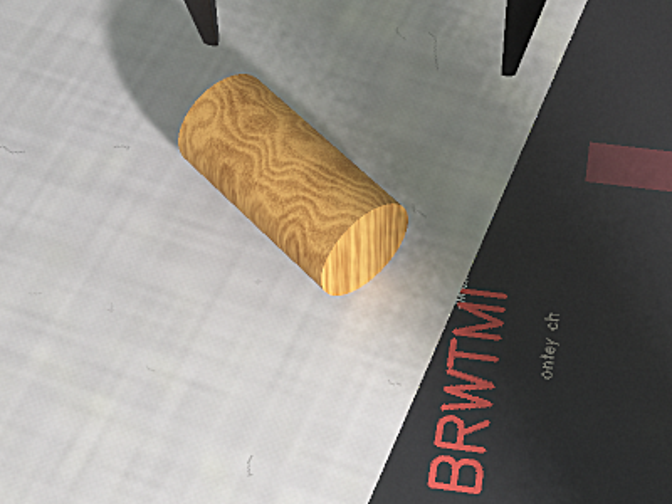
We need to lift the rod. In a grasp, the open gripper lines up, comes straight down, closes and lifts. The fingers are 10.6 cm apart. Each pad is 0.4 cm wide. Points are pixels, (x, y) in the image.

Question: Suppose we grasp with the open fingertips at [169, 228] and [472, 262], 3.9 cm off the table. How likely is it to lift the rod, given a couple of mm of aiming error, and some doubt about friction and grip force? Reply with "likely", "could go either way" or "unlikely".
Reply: unlikely
